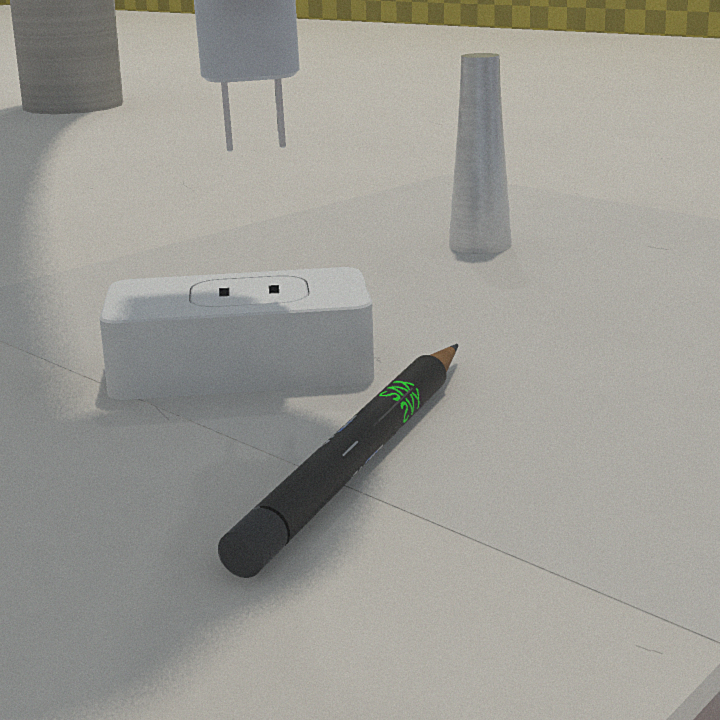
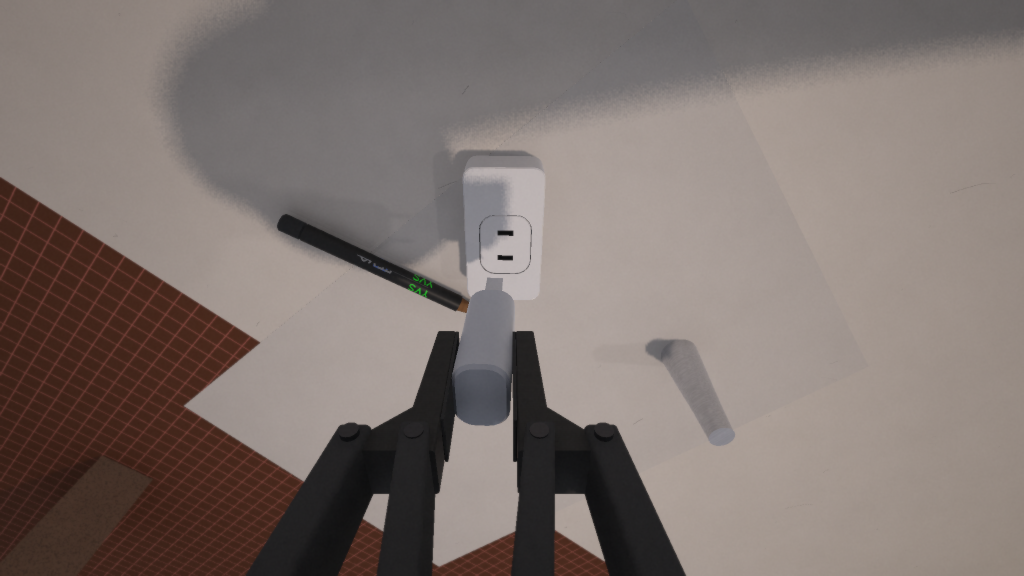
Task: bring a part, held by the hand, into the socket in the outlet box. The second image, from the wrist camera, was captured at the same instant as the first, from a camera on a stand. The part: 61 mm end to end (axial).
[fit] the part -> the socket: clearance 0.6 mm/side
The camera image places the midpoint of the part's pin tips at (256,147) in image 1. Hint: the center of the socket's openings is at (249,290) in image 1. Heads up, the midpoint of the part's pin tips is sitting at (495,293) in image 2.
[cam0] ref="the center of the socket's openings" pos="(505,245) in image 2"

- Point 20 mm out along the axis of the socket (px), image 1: (244,214)
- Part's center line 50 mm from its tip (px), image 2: (484,373)
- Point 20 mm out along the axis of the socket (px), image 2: (504,264)
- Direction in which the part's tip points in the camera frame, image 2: [0.04, -0.49, 0.87]
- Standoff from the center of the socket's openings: 37.2 mm
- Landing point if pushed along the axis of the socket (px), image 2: (497,253)
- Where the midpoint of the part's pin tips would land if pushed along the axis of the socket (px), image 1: (264,293)

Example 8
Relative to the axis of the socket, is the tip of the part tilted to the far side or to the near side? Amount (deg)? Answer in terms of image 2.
Far side, 1.0°

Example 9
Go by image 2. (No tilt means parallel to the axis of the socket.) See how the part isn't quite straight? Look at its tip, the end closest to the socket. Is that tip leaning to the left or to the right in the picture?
Right

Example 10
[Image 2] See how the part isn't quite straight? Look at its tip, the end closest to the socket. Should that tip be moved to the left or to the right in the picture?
Left

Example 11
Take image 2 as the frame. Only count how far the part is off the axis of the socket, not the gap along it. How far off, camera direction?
4.0 mm too far from the camera.

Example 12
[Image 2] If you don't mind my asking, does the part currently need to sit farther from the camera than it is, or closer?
closer

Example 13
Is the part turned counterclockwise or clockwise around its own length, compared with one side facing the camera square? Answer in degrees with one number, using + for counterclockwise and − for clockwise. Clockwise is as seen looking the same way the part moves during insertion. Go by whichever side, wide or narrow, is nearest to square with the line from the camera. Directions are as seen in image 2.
+7.7
